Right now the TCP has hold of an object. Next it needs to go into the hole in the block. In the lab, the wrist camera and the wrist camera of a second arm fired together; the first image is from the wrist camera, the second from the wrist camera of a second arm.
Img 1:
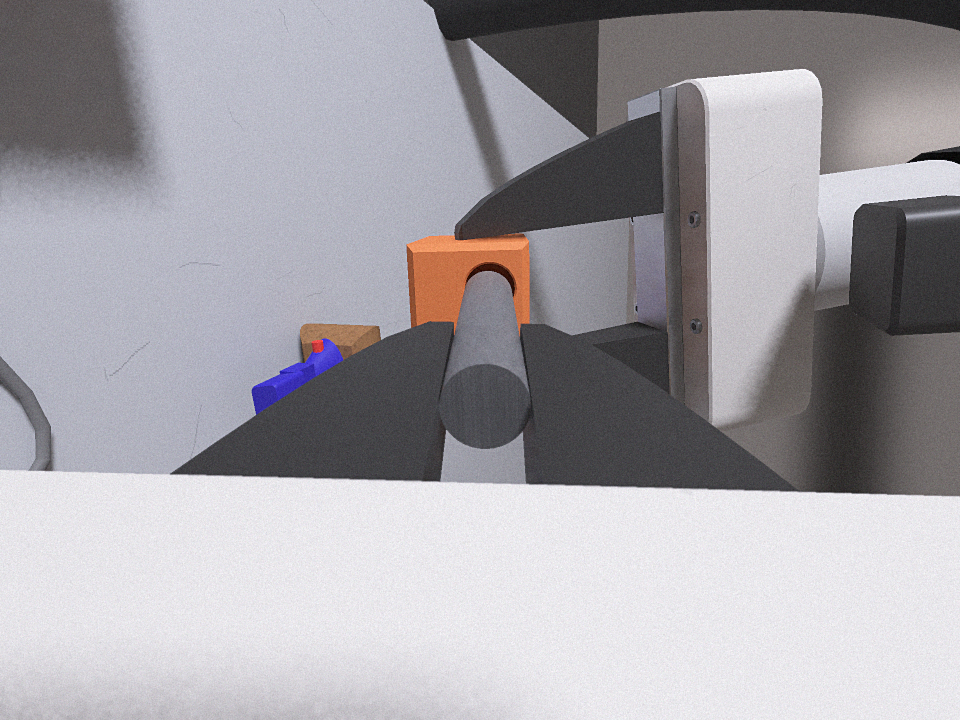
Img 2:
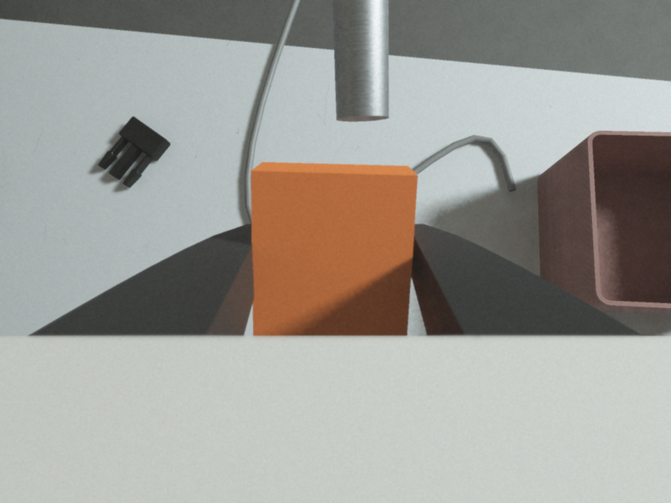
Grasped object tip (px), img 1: [487, 295]
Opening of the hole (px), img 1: [489, 289]
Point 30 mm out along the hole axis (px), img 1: [486, 306]
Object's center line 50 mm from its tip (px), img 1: [486, 350]
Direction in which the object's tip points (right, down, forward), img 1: [0.02, -0.31, 0.95]
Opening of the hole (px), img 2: [361, 165]
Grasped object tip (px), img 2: [362, 118]
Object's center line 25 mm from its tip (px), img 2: [360, 5]
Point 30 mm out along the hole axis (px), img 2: [366, 34]
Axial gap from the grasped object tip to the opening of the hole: 11 mm
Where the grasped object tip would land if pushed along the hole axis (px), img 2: [360, 165]
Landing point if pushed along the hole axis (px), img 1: [488, 289]
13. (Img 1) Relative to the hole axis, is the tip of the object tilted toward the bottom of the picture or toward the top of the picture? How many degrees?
Up, 3 degrees
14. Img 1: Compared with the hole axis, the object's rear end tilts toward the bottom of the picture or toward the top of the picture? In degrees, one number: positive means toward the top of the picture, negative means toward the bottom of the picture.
-3
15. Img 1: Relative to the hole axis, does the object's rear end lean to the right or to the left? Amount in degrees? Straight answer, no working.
Right, 1 degree
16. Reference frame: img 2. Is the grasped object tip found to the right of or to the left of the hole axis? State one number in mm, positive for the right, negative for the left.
0
